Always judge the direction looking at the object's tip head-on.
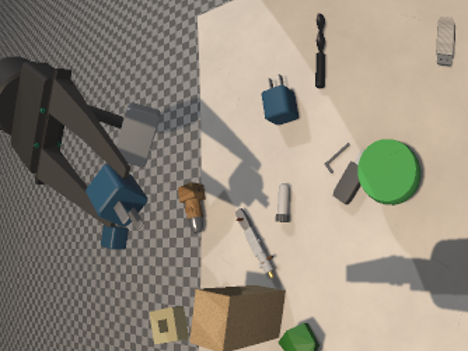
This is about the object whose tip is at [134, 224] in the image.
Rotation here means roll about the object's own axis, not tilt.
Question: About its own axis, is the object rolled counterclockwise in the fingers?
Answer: no
